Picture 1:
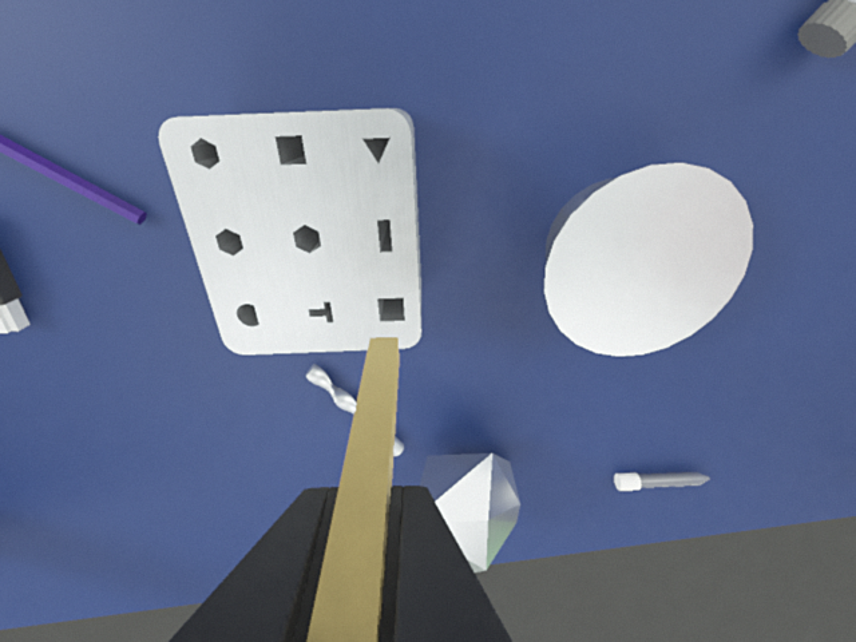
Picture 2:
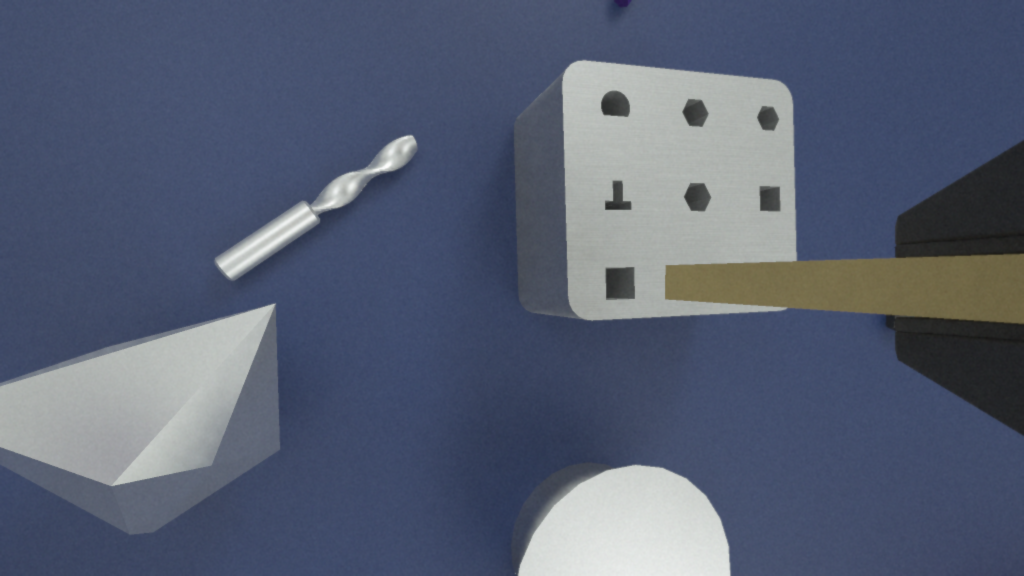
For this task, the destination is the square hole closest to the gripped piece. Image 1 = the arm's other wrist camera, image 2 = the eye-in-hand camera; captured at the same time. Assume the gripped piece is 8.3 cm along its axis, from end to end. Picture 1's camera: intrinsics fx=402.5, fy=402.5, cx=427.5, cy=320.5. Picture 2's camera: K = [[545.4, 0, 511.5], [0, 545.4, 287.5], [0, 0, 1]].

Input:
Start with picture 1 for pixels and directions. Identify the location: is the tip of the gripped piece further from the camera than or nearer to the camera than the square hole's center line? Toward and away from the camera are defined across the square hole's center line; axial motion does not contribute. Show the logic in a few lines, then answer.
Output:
Picture 1: tip at (384, 349), square hole at (391, 309)
Picture 2: tip at (679, 282), square hole at (620, 283)
Let g be the gap along the axis, d the offset away from picture 1's camera, and s the offset to the right in picture 1
s ≈ -0.2 mm
In picture 1 it looks 12.6 mm out along the axis: 0.45 g + 0.89 d = 12.6
In picture 2 it looks 14.8 mm out along the axis: 0.48 g - 0.86 d - 0.18 s = 14.8
Solving: g = 29.4 mm, d = -0.7 mm
So: nearer
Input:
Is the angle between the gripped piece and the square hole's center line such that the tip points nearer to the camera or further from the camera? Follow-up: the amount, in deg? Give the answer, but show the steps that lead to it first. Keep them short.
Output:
Tip at (384, 349)
50 mm back along its center line: (369, 471)
If it were straight, that would be at (365, 479)
The difference has a component of 9.0 px nearer to the camera
At about 3.47 px/mm, that's 9.0 / 3.47 = 2.6 mm
Its rear end leans asin(2.6 / 50) = 3° that way, so its tip points further from the camera
So: further, 3°
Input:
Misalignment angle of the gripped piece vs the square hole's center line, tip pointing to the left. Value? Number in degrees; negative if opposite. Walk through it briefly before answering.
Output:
Tip at (384, 349)
50 mm back along its center line: (369, 471)
If it were straight, that would be at (365, 479)
The difference has a component of 2.8 px to the right
At about 4.96 px/mm, that's 2.8 / 4.96 = 0.6 mm
Its rear end leans asin(0.6 / 50) = 1° that way, so its tip points to the left
So: 1
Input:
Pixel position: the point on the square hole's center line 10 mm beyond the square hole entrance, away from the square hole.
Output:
(389, 322)
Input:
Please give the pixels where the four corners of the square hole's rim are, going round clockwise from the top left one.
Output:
(377, 298), (403, 297), (405, 320), (379, 321)
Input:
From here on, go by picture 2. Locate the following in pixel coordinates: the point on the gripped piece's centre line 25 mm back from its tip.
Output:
(753, 283)
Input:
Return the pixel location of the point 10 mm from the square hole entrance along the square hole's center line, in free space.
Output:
(637, 283)
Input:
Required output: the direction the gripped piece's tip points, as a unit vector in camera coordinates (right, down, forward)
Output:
[-0.34, -0.02, 0.94]
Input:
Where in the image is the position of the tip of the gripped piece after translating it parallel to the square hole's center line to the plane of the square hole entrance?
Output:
(622, 283)
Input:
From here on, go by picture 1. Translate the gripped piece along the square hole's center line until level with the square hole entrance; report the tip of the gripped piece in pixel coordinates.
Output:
(391, 307)
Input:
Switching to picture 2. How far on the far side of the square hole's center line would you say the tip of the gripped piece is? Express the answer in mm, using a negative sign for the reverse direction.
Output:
0.8
